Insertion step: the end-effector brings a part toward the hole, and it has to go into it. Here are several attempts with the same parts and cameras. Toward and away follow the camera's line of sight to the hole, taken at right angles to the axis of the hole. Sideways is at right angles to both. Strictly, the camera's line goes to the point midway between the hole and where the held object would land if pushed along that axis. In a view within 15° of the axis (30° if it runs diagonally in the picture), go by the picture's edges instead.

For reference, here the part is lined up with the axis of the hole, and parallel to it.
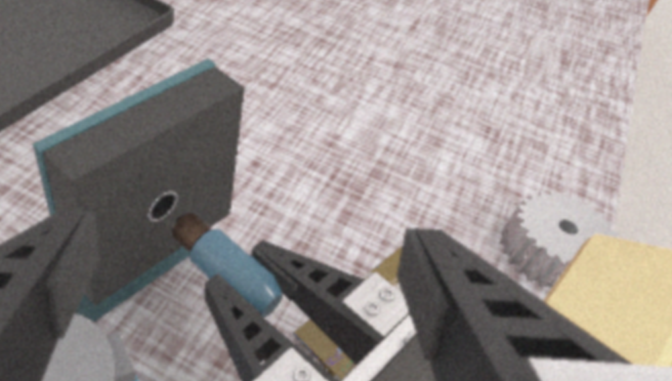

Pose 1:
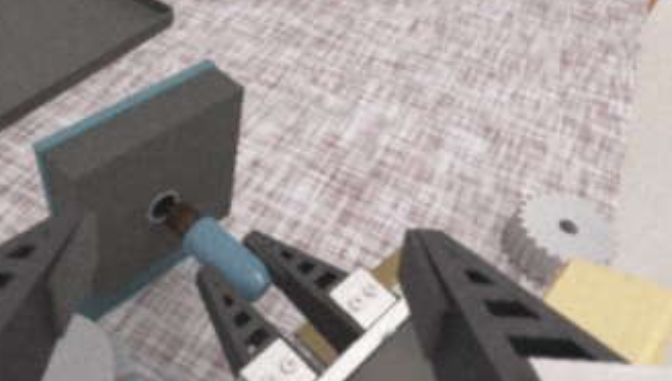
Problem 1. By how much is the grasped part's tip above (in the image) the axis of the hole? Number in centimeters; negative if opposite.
0.13
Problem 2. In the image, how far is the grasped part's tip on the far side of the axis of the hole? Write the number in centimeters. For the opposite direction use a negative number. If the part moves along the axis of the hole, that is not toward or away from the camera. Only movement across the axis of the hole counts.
0.27
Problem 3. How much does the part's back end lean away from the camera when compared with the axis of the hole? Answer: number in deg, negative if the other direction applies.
3
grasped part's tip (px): [173, 210]
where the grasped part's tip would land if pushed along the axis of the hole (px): [168, 206]

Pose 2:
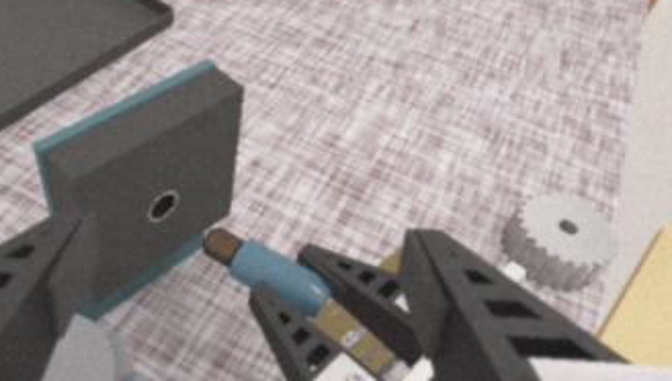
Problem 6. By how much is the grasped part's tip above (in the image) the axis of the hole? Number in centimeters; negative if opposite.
0.26
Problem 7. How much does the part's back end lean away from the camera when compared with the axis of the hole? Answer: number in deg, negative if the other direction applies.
6
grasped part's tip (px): [208, 238]
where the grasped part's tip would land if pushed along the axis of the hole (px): [167, 201]

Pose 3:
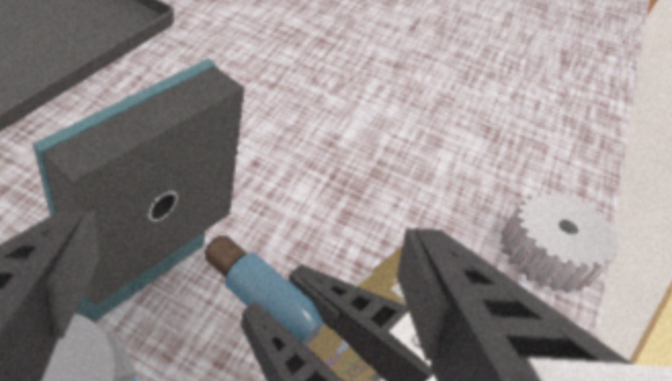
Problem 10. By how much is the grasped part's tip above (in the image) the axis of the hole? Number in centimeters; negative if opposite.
0.20
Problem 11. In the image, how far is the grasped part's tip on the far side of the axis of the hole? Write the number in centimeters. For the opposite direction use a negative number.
-0.19
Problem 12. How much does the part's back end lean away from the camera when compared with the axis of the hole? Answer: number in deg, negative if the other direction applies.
0
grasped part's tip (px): [213, 245]
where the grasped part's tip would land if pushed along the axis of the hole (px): [165, 200]
